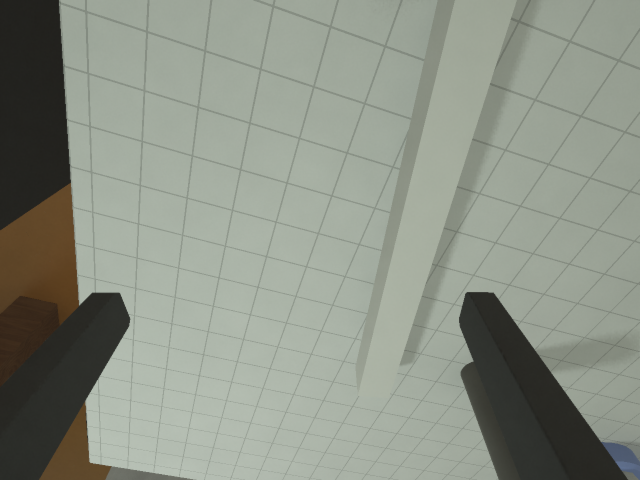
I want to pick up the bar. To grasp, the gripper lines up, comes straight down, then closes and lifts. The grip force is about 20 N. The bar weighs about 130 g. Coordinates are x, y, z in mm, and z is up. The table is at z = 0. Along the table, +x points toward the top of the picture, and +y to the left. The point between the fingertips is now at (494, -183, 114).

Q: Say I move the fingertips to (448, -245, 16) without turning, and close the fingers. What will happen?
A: It's held firmly, and lifts cleanly.

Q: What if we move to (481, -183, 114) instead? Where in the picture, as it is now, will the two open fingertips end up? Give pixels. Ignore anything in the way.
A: (138, 339) and (452, 340)

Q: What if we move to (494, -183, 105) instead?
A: (139, 285) and (452, 285)

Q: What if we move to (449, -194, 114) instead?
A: (191, 403) and (464, 405)

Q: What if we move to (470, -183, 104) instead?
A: (159, 340) and (437, 340)

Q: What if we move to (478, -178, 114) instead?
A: (124, 344) and (434, 345)

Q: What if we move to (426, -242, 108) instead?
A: (329, 425) and (571, 427)

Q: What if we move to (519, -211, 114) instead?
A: (206, 233) and (596, 231)
